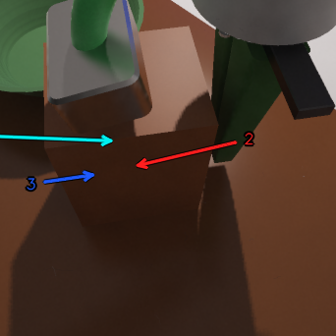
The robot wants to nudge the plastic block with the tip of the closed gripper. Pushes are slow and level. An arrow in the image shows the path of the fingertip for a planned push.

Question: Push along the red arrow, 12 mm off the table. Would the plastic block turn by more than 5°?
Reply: No.
